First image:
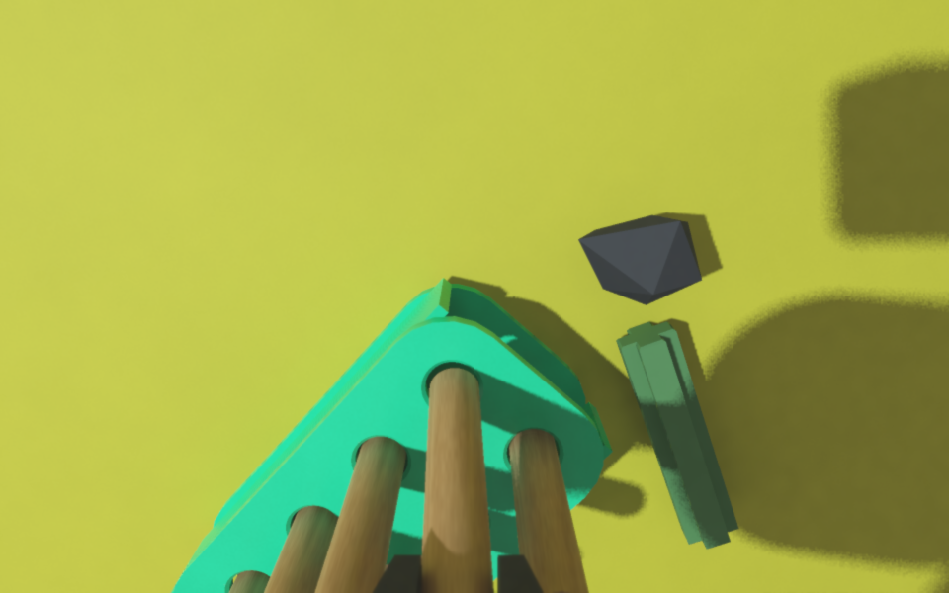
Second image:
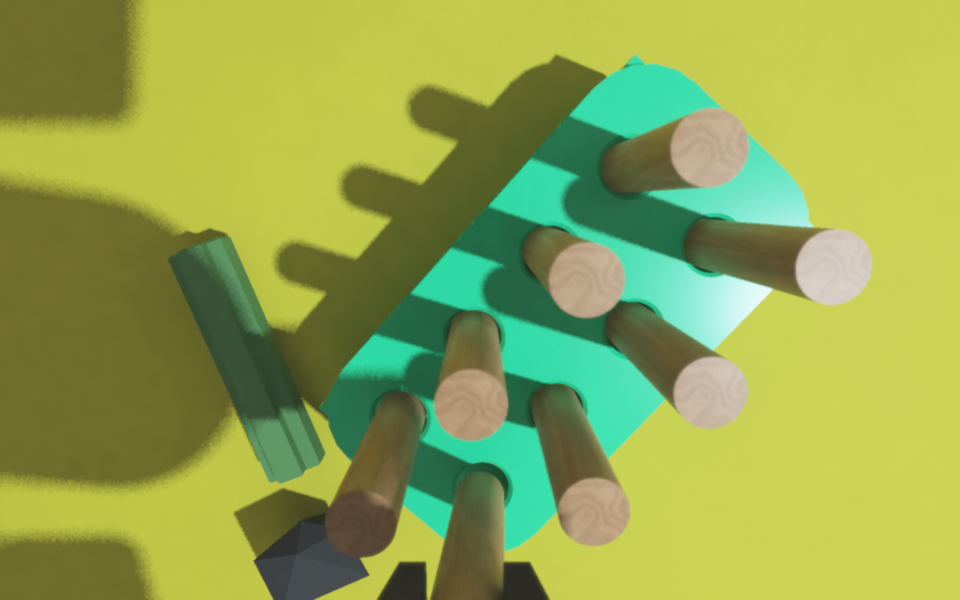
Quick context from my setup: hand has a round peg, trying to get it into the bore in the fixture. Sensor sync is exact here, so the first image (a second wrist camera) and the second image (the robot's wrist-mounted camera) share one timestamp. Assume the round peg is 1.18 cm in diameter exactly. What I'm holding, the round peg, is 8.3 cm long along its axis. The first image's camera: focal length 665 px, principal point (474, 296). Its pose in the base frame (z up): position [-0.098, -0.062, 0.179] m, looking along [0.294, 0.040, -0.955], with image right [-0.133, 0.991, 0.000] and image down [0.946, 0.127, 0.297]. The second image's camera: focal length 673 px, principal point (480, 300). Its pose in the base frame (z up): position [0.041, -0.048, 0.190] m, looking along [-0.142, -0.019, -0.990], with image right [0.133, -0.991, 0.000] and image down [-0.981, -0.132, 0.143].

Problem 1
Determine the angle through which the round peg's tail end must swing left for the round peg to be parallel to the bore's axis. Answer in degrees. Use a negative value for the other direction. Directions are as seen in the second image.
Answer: -2
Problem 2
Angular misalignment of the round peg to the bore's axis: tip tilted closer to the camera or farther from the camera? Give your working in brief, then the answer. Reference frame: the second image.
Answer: If it were straight, the round peg would be seen about 24° from end-on
It's seen about 16° from end-on
Its tail end leans 24 - 16 = 8° closer to the camera, so its tip points farther from the camera
Answer: farther
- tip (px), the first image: (454, 389)
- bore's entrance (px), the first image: (452, 388)
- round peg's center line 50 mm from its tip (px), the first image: (456, 551)
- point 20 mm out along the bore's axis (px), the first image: (449, 428)
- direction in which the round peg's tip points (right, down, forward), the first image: [-0.03, -0.43, 0.90]
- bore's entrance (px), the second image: (482, 489)
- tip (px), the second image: (480, 495)
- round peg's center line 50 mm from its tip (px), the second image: (469, 581)
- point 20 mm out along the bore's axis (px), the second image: (482, 527)
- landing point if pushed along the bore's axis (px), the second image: (480, 492)
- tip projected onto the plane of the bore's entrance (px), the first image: (454, 385)
